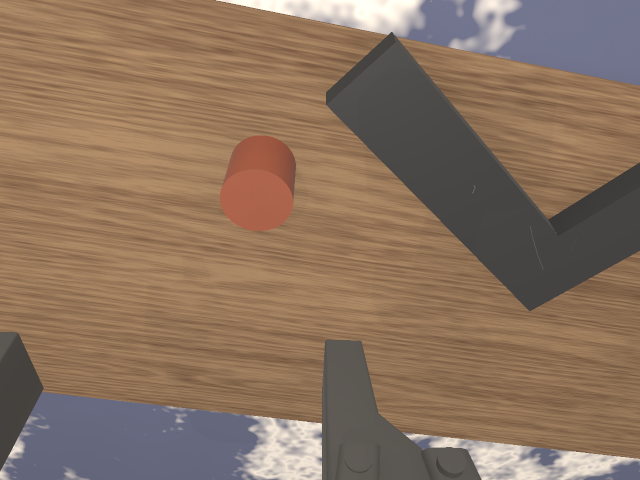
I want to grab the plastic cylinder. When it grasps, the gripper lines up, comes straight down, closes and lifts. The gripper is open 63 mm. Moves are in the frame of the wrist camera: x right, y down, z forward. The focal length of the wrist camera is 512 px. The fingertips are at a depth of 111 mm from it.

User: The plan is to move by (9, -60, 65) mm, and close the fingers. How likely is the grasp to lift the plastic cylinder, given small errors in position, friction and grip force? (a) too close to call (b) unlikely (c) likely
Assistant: a
